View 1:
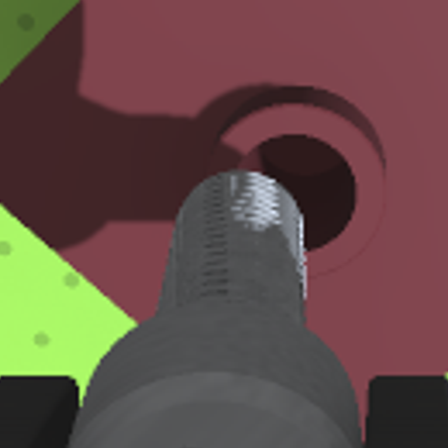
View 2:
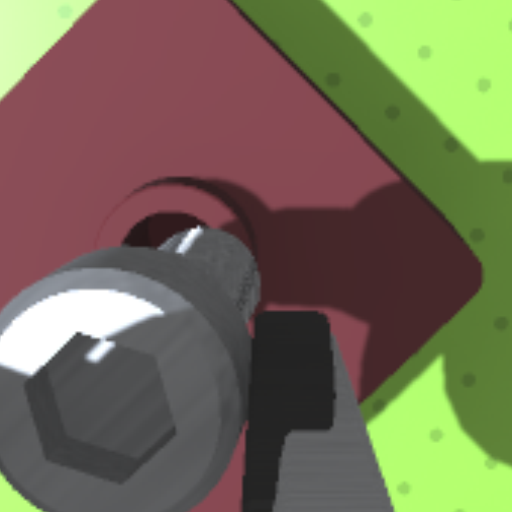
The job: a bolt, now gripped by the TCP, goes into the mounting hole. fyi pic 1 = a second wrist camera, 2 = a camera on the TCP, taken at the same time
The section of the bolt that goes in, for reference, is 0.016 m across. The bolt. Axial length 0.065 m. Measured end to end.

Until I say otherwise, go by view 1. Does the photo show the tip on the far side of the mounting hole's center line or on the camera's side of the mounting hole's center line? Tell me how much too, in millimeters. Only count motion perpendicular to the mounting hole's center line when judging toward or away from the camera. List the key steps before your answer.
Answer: View 1: tip at [239, 227], mounting hole at [294, 193]
View 2: tip at [205, 281], mounting hole at [172, 266]
Let g be the gap along the axis, d the offset away from view 1's camera, and s the offset to the right in view 1
s ≈ -6.0 mm
In view 1 it looks 5.2 mm out along the axis: 0.32 g + 0.95 d + 0.05 s = 5.2
In view 2 it looks -0.8 mm out along the axis: 0.22 g - 0.92 d + 0.32 s = -0.8
Solving: g = 12.2 mm, d = 1.7 mm
Answer: 1.7 mm to the far side
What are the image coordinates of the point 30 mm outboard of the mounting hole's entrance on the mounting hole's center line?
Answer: [280, 277]
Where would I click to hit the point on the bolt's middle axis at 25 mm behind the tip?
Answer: [232, 310]
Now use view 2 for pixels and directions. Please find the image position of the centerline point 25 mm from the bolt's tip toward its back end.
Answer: [175, 317]
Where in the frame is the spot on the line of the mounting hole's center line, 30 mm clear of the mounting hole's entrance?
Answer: [144, 309]
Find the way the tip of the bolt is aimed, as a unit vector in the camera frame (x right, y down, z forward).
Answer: [0.08, -0.03, 1.00]
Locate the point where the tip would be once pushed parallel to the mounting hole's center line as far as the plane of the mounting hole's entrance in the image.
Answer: [213, 264]
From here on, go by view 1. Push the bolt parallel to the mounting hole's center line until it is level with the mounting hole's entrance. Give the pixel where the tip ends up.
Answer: [248, 196]
